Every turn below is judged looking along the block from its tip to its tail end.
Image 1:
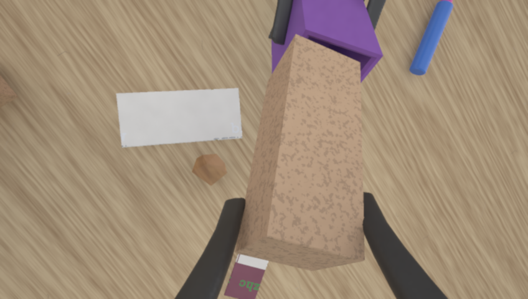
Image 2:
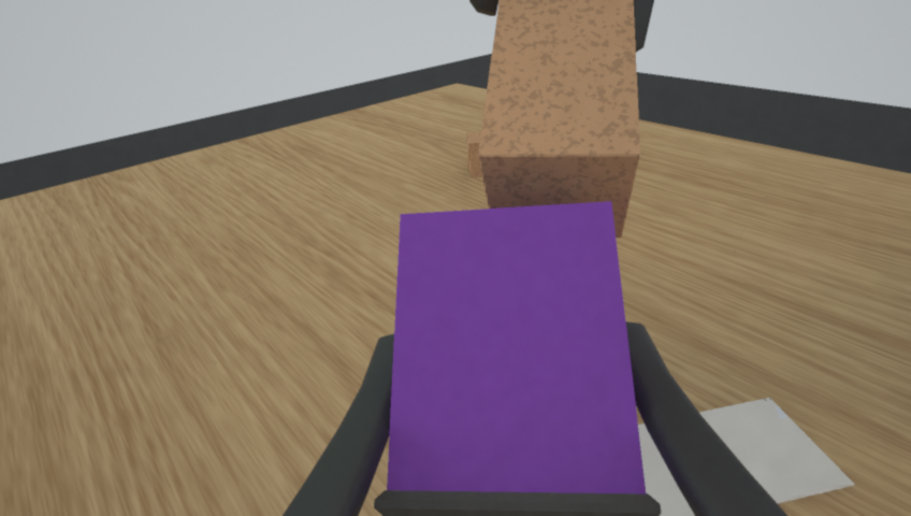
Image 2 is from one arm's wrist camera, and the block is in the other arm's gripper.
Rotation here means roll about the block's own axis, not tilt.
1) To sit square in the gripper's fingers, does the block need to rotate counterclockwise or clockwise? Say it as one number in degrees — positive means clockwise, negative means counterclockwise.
+28
